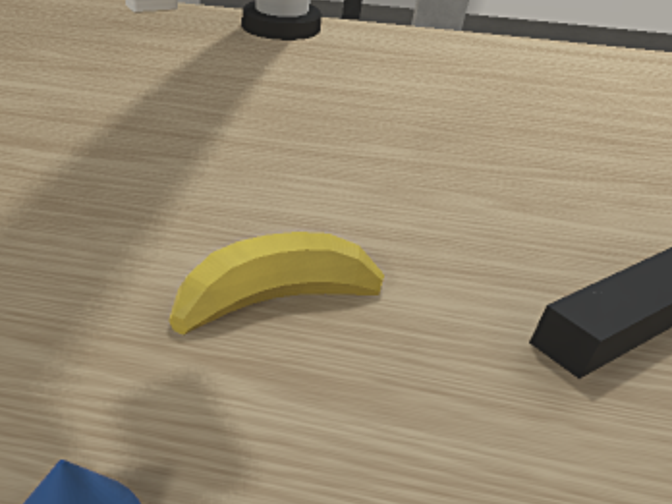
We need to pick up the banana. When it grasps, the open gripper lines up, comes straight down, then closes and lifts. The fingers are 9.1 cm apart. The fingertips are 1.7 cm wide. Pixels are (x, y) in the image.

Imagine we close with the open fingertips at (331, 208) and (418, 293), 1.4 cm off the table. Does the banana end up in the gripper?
No
